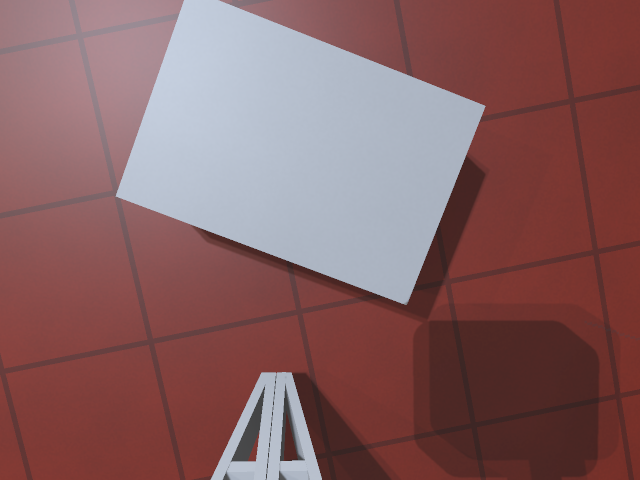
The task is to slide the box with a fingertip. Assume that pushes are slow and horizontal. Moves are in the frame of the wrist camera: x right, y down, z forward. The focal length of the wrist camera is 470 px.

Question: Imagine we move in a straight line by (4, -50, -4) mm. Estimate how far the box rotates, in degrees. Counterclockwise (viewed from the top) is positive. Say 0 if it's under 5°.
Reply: 0
